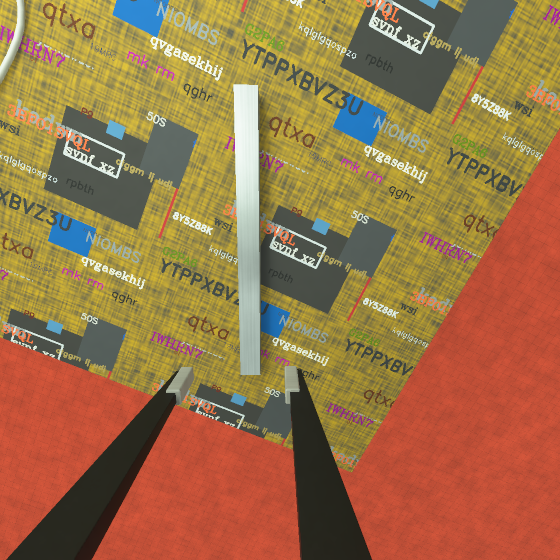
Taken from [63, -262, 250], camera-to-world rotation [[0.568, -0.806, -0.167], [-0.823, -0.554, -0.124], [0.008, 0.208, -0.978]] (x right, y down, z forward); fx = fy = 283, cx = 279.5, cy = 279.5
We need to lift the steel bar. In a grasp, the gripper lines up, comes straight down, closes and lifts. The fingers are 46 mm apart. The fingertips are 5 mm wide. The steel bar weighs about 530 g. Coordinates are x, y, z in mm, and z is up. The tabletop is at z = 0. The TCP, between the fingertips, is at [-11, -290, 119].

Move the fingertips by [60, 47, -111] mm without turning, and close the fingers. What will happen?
It's held firmly, and lifts cleanly.
